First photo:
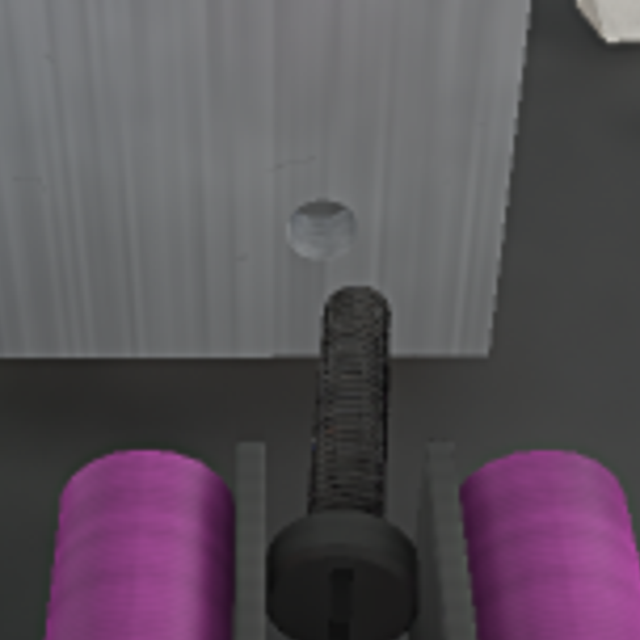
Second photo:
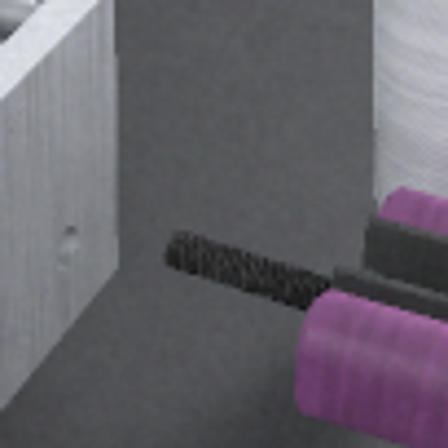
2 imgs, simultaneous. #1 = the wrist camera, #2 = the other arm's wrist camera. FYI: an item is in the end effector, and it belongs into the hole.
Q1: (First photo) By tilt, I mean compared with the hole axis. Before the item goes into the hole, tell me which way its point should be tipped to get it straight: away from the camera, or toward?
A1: Toward

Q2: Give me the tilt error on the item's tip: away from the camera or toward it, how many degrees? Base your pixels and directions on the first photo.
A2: Away from the camera, 2.4°

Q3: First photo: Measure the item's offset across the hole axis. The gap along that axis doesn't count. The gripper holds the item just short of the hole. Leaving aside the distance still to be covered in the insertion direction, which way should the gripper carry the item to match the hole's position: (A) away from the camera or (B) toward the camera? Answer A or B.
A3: A

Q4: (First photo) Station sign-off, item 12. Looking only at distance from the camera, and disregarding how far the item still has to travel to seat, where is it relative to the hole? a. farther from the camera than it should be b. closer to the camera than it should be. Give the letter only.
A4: b

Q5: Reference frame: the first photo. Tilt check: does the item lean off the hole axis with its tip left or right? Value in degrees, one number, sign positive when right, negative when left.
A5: 4.3

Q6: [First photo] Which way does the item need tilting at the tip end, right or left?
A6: Left

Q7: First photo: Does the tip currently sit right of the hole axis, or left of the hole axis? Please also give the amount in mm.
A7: right, 3 mm

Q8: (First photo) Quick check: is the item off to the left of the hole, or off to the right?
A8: It's off to the right.
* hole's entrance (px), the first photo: (322, 230)
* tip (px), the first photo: (357, 311)
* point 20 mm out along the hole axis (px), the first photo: (328, 366)
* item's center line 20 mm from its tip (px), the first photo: (348, 463)
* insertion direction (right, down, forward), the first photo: [0.00, -0.71, 0.71]
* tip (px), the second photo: (172, 248)
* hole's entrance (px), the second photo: (66, 247)
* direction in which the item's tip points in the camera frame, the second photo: [-0.84, -0.33, 0.42]
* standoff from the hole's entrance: 17 mm
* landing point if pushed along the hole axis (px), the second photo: (73, 219)
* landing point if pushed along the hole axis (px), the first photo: (349, 197)
